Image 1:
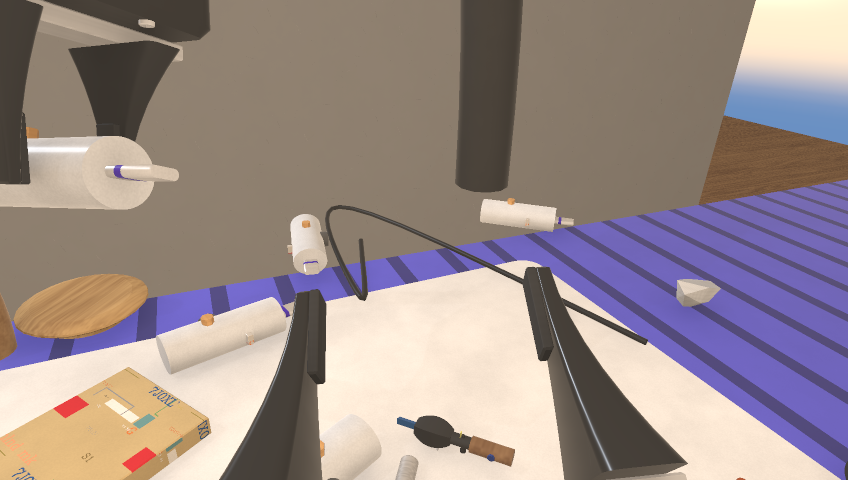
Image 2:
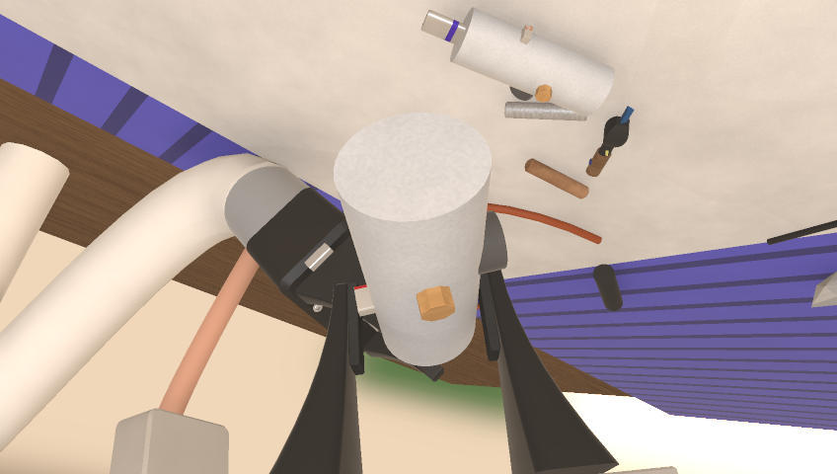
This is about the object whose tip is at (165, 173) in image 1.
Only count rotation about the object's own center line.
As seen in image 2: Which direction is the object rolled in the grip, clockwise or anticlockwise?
anticlockwise
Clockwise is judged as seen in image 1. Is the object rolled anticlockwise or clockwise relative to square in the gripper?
clockwise
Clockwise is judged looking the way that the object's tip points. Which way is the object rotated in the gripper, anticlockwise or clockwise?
anticlockwise
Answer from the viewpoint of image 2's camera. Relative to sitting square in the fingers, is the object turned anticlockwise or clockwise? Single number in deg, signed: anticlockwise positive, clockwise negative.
8
